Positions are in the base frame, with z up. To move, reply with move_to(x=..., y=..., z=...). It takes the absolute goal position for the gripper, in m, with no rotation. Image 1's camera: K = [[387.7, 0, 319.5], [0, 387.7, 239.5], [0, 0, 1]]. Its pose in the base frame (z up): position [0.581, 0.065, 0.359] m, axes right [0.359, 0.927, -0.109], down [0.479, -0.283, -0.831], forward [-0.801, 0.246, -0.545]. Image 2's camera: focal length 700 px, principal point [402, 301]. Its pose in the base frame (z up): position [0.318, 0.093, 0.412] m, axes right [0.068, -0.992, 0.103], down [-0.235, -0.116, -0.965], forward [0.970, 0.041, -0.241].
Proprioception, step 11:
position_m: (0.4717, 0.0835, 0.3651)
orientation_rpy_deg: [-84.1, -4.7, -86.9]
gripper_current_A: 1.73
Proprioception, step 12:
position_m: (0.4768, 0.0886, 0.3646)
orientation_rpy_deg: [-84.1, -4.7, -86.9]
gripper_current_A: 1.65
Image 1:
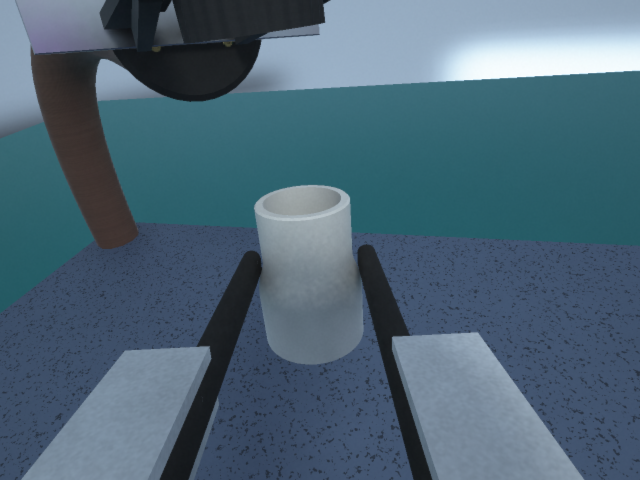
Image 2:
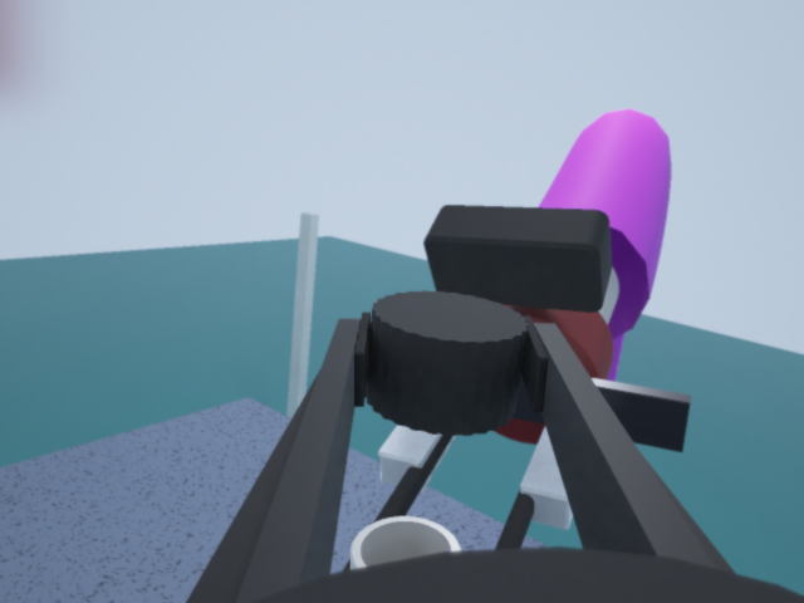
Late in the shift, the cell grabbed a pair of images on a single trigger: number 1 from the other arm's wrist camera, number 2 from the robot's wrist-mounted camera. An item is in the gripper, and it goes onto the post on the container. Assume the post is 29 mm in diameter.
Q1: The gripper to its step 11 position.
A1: move_to(x=0.4717, y=0.0835, z=0.3651)
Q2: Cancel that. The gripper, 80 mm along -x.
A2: move_to(x=0.3968, y=0.0886, z=0.3646)
